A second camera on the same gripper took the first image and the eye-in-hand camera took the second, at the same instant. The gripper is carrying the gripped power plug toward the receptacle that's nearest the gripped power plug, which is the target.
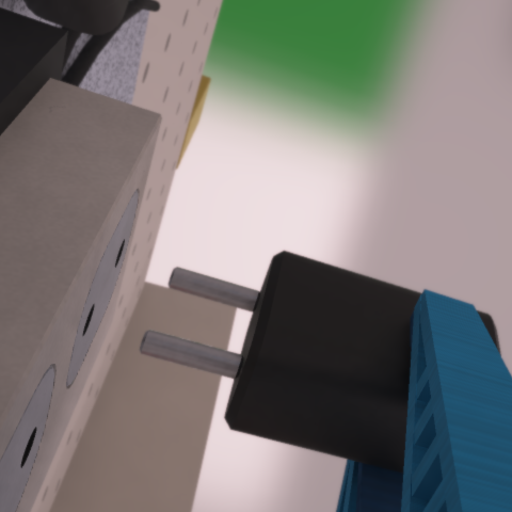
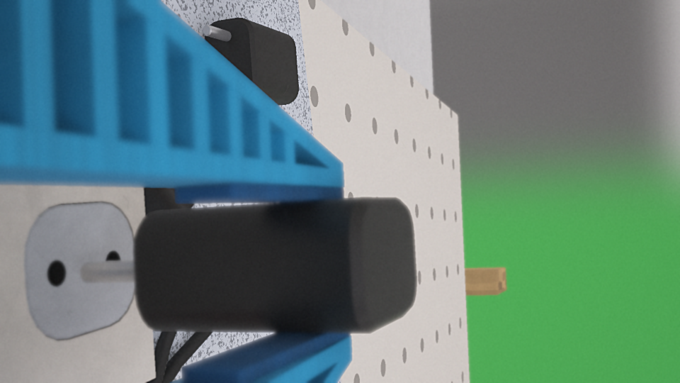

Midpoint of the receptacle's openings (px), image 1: (105, 284)
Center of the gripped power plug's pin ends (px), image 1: (157, 306)
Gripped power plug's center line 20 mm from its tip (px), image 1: (265, 337)
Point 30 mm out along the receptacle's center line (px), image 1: (269, 328)
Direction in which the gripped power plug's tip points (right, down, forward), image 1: [-0.93, -0.30, -0.23]
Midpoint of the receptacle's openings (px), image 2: (86, 267)
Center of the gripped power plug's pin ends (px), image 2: (116, 268)
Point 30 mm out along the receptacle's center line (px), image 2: (201, 264)
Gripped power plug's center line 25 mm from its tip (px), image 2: (213, 265)
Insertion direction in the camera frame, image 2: [-0.94, 0.06, 0.34]
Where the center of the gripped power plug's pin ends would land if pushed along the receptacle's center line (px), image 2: (80, 269)
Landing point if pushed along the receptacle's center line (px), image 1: (101, 292)
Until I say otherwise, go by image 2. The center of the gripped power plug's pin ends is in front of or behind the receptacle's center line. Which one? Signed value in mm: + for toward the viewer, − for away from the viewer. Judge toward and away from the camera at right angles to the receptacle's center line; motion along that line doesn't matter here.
1.9
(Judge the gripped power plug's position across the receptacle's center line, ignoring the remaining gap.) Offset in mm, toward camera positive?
1.9 mm
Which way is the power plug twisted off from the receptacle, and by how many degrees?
Clockwise, 2°
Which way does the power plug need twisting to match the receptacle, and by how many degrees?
Counterclockwise, 2°
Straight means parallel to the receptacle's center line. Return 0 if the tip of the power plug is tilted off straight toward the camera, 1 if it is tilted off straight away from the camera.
1
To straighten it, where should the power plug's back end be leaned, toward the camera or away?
It should be leaned away from the camera.
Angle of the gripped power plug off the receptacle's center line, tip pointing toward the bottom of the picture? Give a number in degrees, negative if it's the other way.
0
